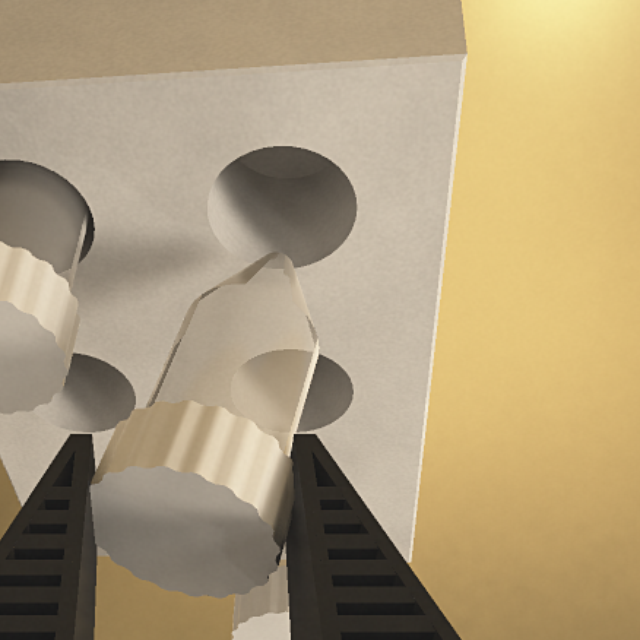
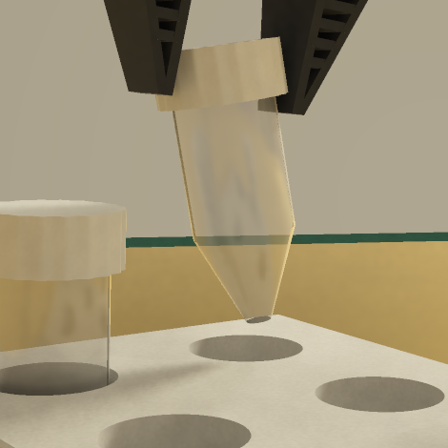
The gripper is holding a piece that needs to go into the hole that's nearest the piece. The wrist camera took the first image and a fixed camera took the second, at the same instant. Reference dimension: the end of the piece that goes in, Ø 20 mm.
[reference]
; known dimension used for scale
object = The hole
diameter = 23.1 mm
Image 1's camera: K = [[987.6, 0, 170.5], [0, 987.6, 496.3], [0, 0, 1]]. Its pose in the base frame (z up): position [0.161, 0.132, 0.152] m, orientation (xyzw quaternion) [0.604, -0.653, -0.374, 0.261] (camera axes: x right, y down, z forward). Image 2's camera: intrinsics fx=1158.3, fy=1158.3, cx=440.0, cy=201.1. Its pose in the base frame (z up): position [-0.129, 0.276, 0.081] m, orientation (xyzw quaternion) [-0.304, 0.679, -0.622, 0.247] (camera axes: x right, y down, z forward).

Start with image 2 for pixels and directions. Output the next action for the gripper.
Swing the piece's rear end 10° to the right, pivoting on its tip. Shift the piece 2 mm to the left and 4 mm away from the viewer. Then push it straight in.
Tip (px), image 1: (277, 265)
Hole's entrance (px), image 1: (281, 211)
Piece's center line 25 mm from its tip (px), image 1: (238, 373)
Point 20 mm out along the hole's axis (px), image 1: (274, 300)
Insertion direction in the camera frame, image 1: [0.11, -0.80, 0.58]
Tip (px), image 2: (258, 319)
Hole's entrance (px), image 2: (245, 347)
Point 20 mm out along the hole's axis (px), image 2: (248, 250)
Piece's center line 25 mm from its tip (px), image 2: (239, 197)
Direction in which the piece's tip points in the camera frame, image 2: [0.13, 0.98, 0.16]
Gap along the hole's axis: 7 mm
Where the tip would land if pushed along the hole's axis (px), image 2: (258, 352)
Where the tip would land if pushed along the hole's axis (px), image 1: (279, 237)

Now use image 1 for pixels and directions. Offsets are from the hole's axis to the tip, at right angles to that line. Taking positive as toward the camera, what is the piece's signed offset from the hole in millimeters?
-5 mm
